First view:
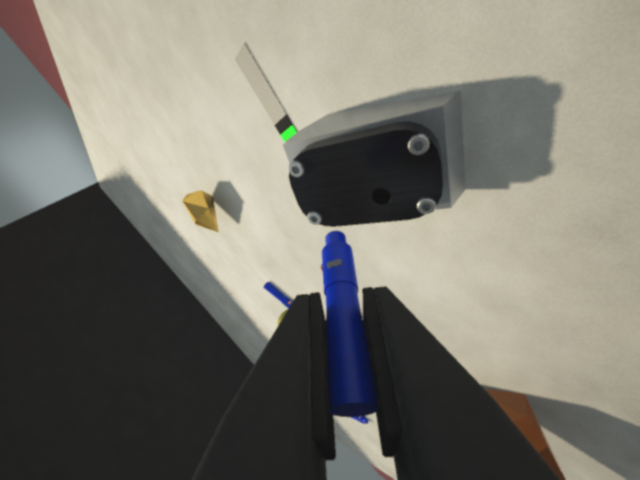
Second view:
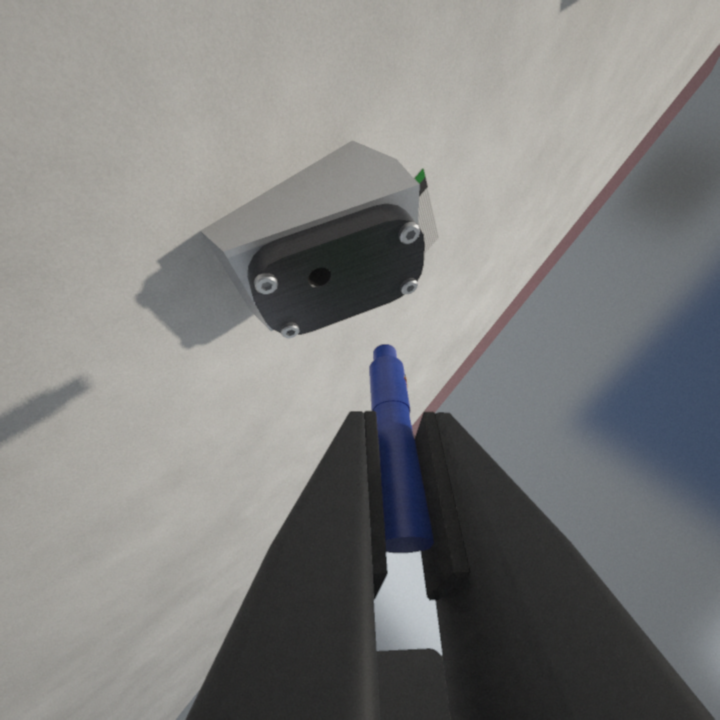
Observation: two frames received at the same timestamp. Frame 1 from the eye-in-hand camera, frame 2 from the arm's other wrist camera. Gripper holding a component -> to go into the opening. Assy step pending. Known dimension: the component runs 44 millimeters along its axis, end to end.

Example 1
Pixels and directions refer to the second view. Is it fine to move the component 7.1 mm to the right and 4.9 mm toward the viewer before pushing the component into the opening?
Not yet. That move goes the wrong way. Tilt the component's back end 15 deg to the right and 15 deg away from the viewer, pivoting on its tip. Move the component 7.1 mm to the left and 4.9 mm toward the viewer. Then push it straight in.
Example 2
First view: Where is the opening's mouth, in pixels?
(381, 197)
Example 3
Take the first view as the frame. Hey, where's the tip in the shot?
(335, 237)
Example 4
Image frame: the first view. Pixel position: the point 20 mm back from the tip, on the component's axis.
(341, 297)
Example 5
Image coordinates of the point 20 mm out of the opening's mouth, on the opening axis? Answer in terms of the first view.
(370, 229)
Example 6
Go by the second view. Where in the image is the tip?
(384, 351)
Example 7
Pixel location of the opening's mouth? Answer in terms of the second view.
(319, 277)
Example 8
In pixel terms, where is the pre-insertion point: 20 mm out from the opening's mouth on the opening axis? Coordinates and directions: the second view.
(342, 328)
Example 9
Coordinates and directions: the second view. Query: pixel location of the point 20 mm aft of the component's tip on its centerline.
(391, 419)
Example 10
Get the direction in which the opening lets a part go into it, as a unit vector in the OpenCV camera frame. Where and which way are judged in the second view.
[-0.35, -0.78, 0.53]
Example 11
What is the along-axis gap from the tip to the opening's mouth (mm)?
28.5
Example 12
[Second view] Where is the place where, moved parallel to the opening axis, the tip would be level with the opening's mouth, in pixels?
(347, 278)
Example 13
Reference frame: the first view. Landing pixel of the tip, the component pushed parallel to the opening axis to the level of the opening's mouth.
(357, 190)
